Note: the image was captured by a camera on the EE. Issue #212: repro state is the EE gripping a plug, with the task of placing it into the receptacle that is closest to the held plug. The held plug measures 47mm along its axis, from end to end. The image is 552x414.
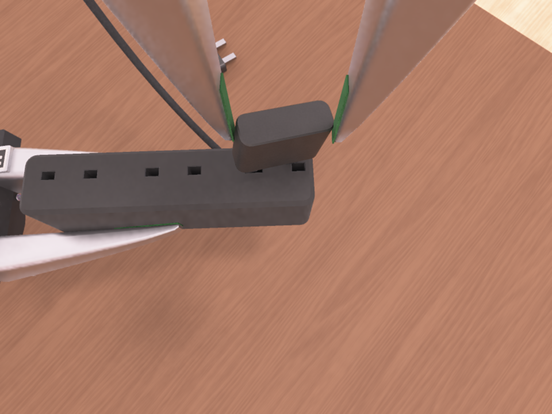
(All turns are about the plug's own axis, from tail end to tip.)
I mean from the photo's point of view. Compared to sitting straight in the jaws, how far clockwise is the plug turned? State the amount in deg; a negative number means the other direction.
-17
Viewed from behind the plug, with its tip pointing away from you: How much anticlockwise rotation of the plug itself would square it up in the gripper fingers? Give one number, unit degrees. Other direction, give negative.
-17
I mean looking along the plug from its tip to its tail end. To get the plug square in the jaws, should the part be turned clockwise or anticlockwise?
Anticlockwise
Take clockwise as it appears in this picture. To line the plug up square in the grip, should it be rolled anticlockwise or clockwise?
Clockwise
